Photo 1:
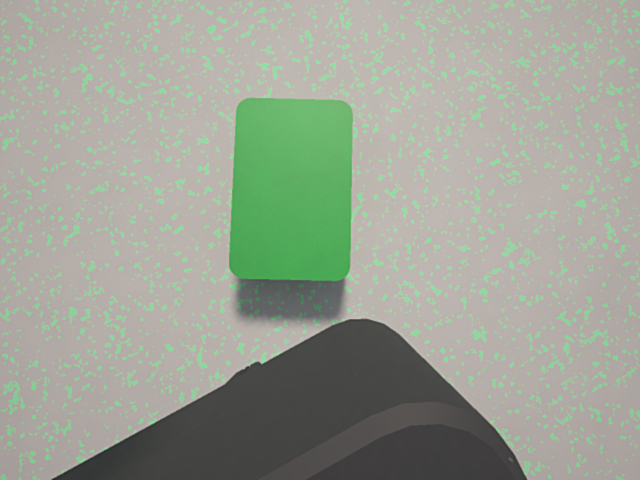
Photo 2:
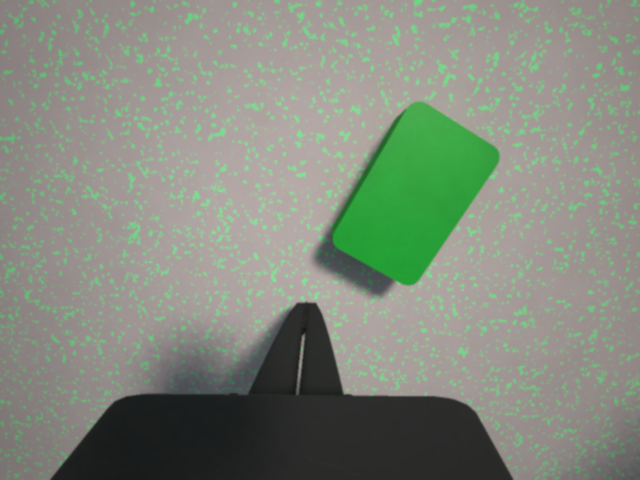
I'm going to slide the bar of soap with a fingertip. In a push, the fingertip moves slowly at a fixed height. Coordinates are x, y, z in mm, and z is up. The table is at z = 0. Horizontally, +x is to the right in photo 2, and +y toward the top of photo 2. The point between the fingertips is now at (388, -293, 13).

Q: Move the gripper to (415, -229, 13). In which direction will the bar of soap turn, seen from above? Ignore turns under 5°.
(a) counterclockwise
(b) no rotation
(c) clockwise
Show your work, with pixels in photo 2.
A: The push goes from (306, 305) to (356, 191).
In photo 2, it goes mostly up.
The center of mass is at (406, 198).
The push's line passes left of the center of mass.
Pushing up, left of the center of mass, turns it clockwise.
Answer: c

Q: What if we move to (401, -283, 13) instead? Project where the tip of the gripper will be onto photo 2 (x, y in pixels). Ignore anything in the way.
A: (330, 289)
